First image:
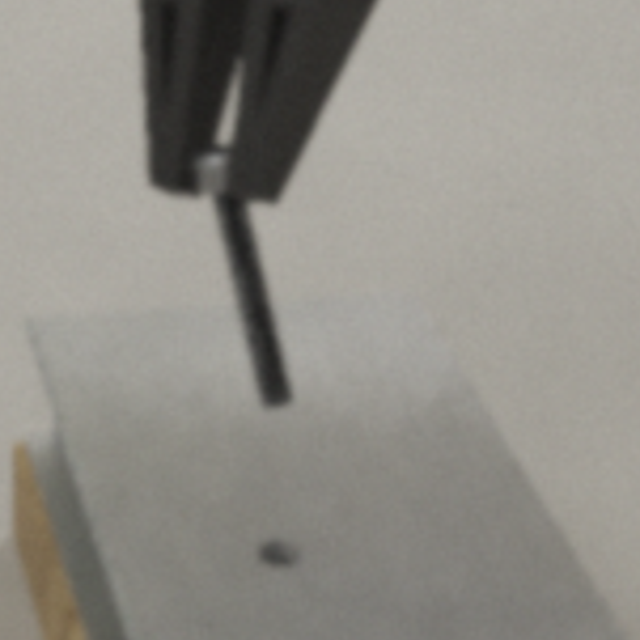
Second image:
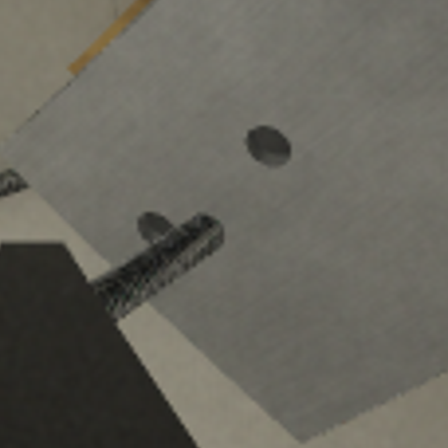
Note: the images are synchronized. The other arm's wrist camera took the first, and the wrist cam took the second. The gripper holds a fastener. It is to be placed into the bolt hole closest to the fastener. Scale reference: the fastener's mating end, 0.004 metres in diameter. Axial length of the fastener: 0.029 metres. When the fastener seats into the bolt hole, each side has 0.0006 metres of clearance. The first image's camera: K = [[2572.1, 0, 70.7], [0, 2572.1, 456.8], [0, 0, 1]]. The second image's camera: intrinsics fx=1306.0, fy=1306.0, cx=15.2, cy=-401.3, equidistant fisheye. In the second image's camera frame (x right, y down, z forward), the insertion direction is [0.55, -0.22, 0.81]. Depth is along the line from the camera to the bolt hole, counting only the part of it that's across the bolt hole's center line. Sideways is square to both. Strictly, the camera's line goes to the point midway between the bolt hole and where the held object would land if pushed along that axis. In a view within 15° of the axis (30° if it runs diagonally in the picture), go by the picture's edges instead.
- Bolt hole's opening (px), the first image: [279, 553]
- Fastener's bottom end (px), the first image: [277, 403]
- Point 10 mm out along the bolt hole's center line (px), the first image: [284, 478]
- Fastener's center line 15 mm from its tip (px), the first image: [247, 277]
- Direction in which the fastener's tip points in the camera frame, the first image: [0.24, 0.91, 0.33]
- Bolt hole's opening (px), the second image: [268, 146]
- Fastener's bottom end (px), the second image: [206, 232]
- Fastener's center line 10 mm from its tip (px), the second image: [154, 267]
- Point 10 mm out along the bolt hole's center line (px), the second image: [226, 201]
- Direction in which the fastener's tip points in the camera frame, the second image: [0.56, 0.11, 0.82]
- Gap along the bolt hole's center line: 17.9 mm
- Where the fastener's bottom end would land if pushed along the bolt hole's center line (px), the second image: [284, 129]
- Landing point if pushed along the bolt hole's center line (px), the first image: [269, 538]
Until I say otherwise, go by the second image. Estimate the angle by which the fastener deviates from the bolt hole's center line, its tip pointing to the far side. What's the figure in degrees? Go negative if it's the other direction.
16
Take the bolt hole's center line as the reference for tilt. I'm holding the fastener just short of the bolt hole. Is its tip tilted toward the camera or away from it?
Away from the camera.
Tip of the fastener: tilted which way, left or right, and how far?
9° to the right
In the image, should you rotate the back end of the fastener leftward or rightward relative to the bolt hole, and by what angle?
Rightward, 9°
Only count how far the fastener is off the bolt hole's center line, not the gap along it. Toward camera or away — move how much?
3.2 mm away from the camera.
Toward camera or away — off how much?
3.2 mm toward the camera.
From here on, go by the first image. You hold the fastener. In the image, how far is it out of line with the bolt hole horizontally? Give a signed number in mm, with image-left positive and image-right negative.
+1.2 mm
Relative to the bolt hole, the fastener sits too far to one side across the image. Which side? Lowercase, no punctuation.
left
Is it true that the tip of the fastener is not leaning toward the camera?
No
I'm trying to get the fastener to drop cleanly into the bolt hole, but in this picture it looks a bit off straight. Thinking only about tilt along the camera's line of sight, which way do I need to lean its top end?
Toward the camera
